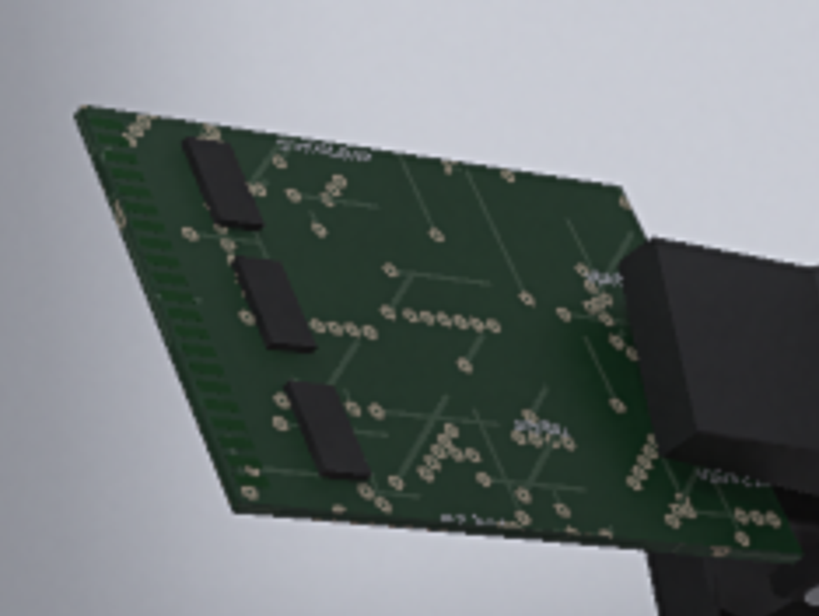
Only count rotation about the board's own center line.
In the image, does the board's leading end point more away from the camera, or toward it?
Toward
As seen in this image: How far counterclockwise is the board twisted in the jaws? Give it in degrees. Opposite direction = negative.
8.6
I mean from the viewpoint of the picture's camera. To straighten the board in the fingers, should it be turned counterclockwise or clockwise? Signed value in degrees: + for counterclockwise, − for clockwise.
-8.6
